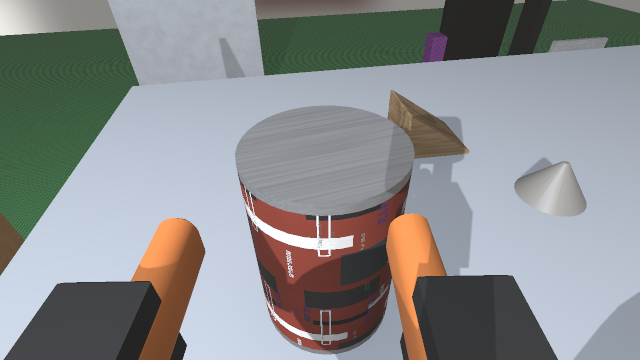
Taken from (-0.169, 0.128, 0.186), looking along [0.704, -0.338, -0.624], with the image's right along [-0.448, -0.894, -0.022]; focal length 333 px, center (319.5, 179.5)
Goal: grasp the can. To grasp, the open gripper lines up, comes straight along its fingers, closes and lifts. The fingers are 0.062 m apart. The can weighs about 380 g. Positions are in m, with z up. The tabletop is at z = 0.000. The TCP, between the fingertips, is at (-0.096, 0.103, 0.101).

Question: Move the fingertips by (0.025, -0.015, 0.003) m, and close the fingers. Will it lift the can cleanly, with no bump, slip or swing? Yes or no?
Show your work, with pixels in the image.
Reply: Open fingertips: (226, 177) and (381, 174)
Their height above the table: 0.104 m
Way in: a finger hits the can at (391, 205).
Answer: No

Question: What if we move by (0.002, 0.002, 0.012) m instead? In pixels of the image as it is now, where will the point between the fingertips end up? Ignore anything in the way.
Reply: (283, 205)

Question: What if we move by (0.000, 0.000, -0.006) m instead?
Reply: (295, 245)

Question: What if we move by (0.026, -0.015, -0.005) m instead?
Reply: (302, 189)

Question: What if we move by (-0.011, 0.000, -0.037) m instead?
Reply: (312, 317)

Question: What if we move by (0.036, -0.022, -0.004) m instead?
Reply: (308, 168)

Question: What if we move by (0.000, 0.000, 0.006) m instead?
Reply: (293, 222)

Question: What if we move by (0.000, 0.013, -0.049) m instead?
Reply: (273, 325)

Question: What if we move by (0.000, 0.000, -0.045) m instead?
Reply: (301, 307)
